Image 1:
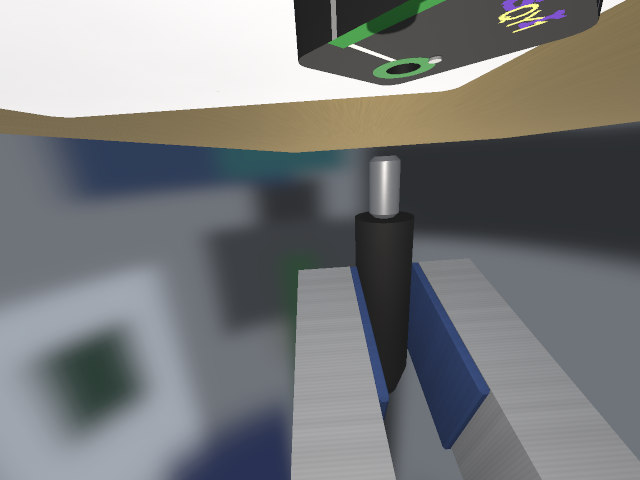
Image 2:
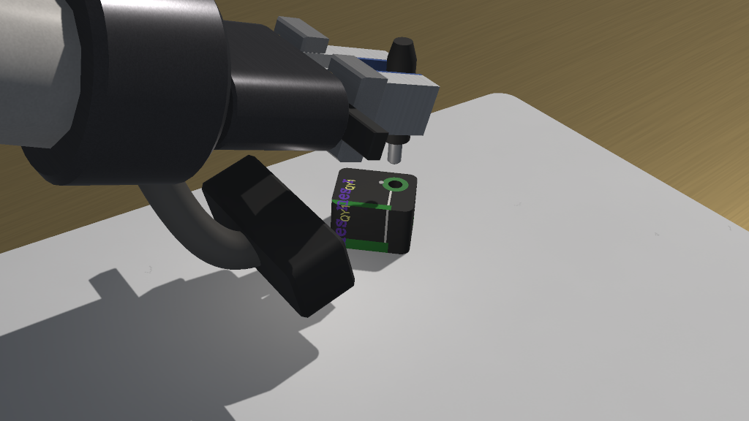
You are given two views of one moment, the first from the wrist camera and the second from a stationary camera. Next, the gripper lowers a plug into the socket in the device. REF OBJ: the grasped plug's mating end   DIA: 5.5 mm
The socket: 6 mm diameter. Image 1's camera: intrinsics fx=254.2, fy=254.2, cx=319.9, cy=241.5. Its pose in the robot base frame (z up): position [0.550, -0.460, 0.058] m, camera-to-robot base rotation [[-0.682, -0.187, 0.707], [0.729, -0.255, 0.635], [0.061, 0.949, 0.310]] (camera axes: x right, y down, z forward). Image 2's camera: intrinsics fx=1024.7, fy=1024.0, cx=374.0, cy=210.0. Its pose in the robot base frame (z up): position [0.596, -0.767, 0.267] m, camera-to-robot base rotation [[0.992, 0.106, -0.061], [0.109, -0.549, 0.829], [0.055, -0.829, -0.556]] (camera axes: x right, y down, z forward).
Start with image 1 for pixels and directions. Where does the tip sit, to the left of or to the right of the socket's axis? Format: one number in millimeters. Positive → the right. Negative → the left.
-2.8
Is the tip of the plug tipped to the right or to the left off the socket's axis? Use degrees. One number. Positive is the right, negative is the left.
0
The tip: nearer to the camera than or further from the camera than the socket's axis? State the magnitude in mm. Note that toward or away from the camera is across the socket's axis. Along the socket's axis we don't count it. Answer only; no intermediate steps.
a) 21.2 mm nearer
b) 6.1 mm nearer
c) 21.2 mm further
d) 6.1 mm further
b
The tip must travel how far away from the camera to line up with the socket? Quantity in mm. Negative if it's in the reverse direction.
6.1
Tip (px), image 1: (384, 156)
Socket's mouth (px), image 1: (403, 68)
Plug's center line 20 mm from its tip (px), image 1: (383, 259)
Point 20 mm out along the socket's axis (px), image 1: (399, 182)
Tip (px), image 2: (394, 161)
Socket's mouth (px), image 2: (395, 184)
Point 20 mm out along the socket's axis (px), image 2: (398, 142)
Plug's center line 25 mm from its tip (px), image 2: (398, 106)
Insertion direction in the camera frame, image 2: [-0.05, 0.83, 0.56]
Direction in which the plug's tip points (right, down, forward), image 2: [-0.05, 0.83, 0.56]
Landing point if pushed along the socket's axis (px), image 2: (391, 192)
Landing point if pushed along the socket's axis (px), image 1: (386, 59)
